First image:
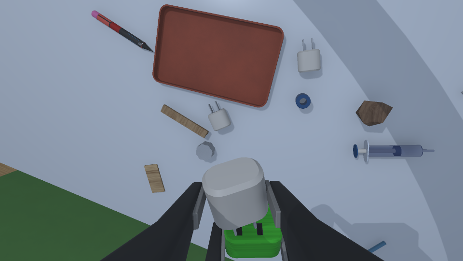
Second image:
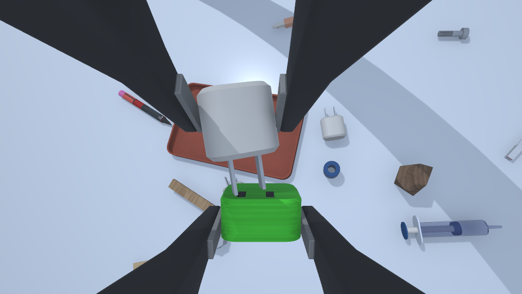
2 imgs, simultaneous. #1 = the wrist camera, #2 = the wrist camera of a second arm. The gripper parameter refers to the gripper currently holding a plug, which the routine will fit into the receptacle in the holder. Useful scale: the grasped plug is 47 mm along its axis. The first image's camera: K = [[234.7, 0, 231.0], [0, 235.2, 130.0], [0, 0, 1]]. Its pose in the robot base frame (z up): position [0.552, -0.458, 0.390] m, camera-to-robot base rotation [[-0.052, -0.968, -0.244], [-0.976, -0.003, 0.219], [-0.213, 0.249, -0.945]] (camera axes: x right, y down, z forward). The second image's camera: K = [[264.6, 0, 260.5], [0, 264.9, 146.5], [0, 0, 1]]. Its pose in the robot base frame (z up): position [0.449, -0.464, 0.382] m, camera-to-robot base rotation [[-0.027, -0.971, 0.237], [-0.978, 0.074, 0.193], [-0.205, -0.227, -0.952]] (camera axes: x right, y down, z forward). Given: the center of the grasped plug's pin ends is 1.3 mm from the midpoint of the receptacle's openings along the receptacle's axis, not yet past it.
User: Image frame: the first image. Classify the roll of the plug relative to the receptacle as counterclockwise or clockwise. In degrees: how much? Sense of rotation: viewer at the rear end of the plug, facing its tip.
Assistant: counterclockwise, 15.4 degrees
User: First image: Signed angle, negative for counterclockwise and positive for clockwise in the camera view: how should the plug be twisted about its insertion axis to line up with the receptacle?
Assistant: 15.4°
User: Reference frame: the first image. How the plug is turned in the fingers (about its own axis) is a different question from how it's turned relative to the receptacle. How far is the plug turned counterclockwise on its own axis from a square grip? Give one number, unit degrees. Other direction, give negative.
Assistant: 15.2
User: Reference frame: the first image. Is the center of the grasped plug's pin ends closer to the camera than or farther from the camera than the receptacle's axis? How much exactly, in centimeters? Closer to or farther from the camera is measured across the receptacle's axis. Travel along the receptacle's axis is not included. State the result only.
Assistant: closer, 0.03 cm
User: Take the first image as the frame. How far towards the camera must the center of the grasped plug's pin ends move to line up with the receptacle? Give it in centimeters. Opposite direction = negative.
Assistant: -0.03
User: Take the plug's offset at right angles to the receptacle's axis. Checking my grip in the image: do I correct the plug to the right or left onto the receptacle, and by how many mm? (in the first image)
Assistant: Right, 2.9 mm
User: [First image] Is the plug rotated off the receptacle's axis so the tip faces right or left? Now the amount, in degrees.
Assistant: right, 8.7 degrees
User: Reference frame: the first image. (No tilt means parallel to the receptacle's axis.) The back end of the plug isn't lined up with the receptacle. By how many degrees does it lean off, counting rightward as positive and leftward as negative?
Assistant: -8.7°
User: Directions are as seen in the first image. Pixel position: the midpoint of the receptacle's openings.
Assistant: [249, 229]
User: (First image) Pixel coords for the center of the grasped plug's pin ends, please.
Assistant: [244, 228]
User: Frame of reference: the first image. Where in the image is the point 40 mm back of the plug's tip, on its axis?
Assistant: [233, 181]
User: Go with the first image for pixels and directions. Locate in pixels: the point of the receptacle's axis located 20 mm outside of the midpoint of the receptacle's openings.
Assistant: [250, 208]
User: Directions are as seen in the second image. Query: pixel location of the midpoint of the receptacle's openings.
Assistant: [255, 194]
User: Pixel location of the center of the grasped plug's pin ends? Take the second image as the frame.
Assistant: [249, 191]
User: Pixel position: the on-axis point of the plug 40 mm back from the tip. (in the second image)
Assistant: [235, 102]
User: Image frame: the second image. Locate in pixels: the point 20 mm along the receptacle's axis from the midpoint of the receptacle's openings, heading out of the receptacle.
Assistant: [255, 149]
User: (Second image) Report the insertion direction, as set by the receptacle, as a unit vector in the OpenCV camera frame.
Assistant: [0.00, 0.99, 0.12]
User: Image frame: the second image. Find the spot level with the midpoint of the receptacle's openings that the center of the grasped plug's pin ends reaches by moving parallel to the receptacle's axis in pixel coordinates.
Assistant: [249, 194]
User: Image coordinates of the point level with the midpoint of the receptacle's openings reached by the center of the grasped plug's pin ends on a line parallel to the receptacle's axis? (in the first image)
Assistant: [244, 229]
